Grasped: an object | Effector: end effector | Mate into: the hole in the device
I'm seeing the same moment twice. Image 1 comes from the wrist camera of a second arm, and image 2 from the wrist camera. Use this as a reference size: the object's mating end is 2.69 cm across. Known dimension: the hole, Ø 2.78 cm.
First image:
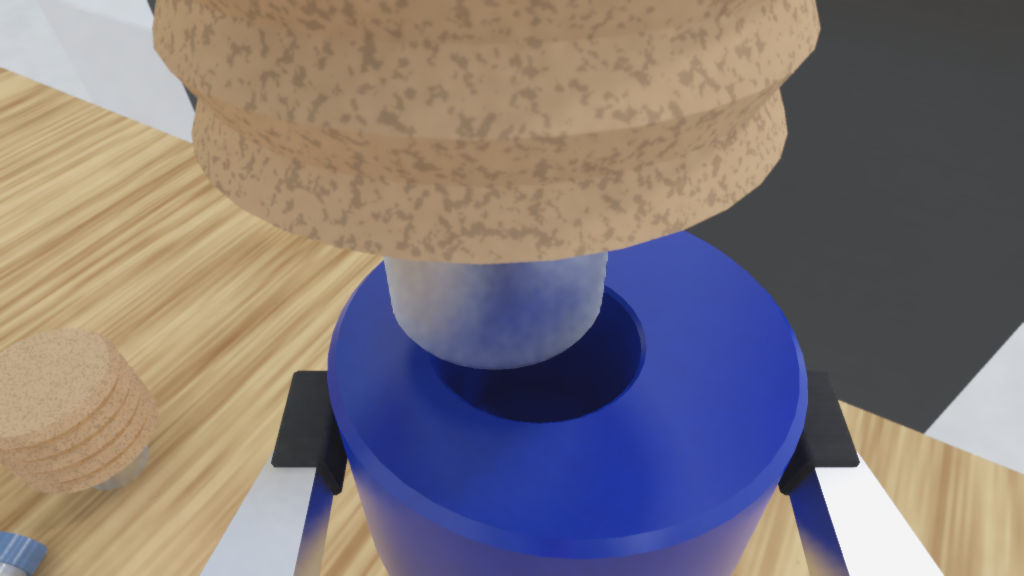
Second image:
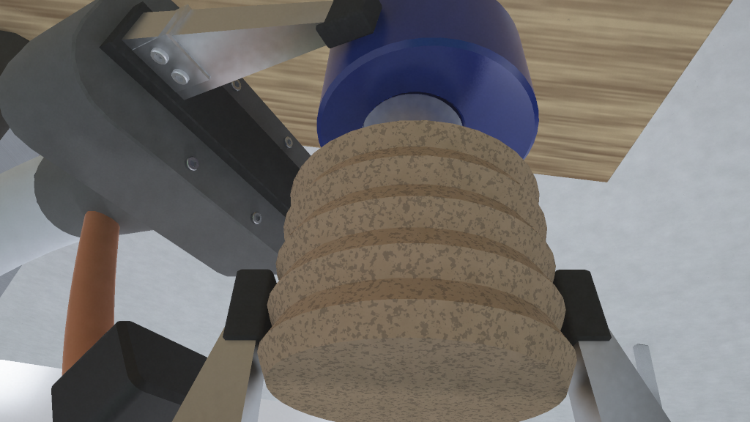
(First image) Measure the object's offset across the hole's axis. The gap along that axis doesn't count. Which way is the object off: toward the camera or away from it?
Away from the camera, 1.6 mm.

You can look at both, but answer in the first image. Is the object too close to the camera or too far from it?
Too far

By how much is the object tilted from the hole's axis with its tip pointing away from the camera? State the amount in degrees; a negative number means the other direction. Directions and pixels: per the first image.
0

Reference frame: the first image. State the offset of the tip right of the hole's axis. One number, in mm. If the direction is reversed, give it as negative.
-5.2

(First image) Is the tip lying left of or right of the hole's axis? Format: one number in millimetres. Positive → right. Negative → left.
-5.2

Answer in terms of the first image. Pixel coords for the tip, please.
x=497, y=295

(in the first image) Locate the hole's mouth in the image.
x=536, y=334

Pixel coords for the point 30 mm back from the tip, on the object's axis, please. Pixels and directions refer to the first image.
x=491, y=65

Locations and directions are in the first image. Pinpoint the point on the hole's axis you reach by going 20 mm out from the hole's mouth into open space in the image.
x=540, y=209

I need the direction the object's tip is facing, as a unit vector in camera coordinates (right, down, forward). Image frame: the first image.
[0.00, 0.75, 0.66]

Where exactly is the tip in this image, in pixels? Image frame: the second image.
x=412, y=132

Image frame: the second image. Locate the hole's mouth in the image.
x=414, y=133

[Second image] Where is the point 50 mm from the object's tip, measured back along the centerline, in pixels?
x=412, y=301

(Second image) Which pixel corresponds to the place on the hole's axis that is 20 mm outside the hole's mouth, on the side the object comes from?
x=414, y=186

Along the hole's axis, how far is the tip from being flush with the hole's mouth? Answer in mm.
5.6 mm

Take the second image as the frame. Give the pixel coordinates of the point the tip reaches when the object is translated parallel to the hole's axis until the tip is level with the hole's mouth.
x=412, y=118

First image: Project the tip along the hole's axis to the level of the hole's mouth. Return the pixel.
x=497, y=326

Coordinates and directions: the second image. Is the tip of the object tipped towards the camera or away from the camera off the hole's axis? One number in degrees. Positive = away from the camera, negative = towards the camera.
0
